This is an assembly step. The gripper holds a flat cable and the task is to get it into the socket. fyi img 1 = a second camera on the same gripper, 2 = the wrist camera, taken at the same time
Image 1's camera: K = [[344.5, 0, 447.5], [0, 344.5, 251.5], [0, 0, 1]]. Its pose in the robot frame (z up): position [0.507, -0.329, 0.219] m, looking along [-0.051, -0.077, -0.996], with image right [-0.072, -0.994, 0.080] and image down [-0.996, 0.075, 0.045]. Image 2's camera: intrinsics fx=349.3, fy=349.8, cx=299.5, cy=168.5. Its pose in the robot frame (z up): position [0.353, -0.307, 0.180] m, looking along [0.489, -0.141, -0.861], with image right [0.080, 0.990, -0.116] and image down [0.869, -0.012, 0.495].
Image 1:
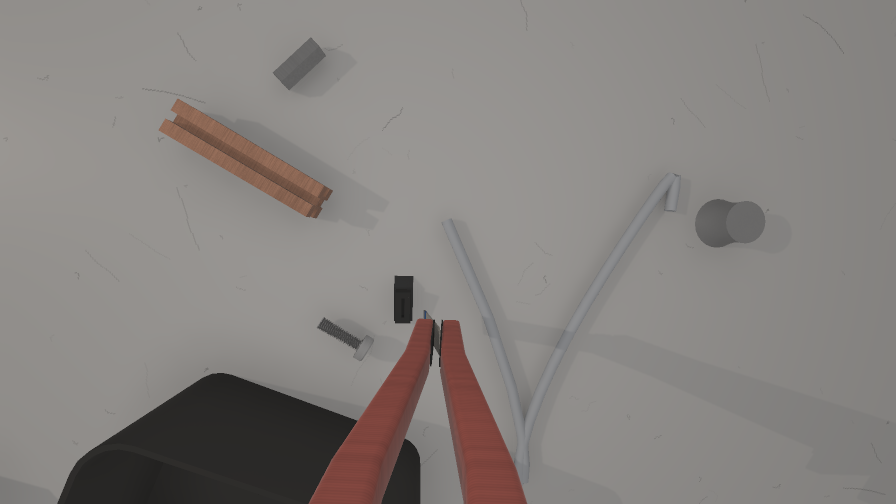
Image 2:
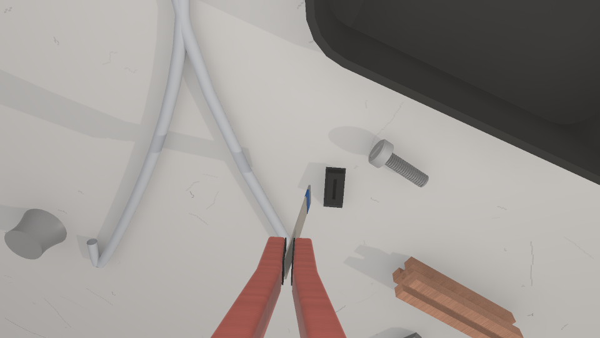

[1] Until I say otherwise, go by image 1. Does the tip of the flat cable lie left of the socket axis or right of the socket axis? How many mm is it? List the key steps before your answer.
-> Leading end at [424, 320], socket at [402, 308]
Gap along the axis ≈ 13.1 mm
Pushed straight in, it lands at [424, 311]
Its miss has a component of 21.8 px right
Scale that way ≈ 1.64 px/mm
Offset = 21.8 / 1.64 = 13.3 mm
=> right, 13.3 mm
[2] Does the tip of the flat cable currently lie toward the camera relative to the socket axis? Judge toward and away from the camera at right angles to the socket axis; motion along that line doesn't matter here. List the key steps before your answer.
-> Image 1: leading end at [424, 320], socket at [402, 308]
Image 2: leading end at [309, 193], socket at [334, 189]
Let g be the gap along the axis, d the offset away from image 1's camera, and s the offset to the right in image 1
s ≈ 13.3 mm
In image 1 it looks 5.2 mm out along the axis: 0.39 g + 0.92 d - 0.07 s = 5.2
In image 2 it looks 3.1 mm out along the axis: 0.38 g - 0.92 d - 0.06 s = 3.1
Solving: g = 13.0 mm, d = 1.1 mm
=> no
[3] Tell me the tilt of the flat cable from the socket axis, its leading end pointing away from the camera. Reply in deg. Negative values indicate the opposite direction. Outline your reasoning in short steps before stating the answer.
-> Leading end at [424, 320]
50 mm back along its center line: [438, 339]
If it were straight, that would be at [425, 368]
The difference has a component of 27.0 px toward the camera
At about 2.07 px/mm, that's 27.0 / 2.07 = 13.0 mm
Its back end leans asin(13.0 / 50) = 15° that way, so its leading end points away from the camera
=> 15
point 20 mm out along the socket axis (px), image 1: [400, 322]
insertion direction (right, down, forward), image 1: [-0.07, -0.23, 0.97]
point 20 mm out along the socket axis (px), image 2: [333, 203]
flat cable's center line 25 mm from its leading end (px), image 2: [299, 224]
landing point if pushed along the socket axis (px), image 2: [311, 185]
